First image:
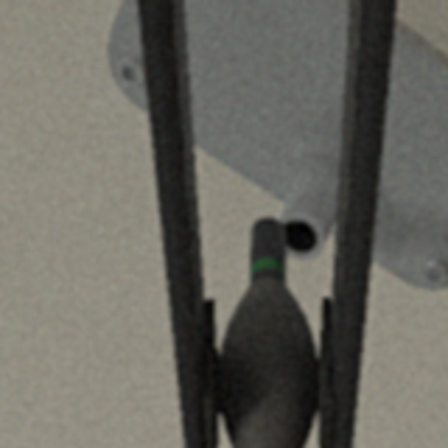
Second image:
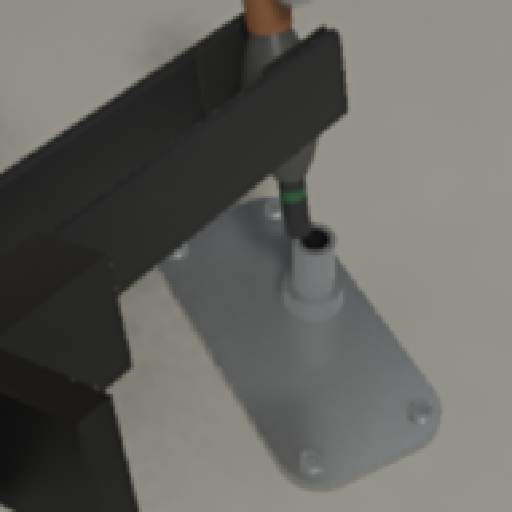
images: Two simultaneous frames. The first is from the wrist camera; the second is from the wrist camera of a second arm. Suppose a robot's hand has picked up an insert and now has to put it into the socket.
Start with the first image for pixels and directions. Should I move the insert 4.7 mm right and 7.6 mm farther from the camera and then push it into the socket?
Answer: No. Swing the insert's rear end 18° left and 5° closer to the camera, pivoting on its leading end. Then make that move, and slide it straight in.
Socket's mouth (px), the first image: (299, 236)
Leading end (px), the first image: (267, 229)
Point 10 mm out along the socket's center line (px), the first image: (282, 274)
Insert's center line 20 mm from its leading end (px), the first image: (268, 337)
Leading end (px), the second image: (298, 231)
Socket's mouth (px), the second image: (314, 239)
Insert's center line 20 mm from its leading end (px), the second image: (285, 137)
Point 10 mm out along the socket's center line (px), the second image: (315, 205)
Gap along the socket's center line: 12.1 mm
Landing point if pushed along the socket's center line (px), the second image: (297, 271)
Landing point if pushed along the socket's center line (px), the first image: (289, 182)
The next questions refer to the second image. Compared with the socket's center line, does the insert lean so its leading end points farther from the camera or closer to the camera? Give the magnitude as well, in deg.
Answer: 17° closer
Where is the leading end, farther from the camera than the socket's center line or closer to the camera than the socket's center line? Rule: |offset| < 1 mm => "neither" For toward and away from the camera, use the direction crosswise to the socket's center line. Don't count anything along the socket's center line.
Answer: Closer
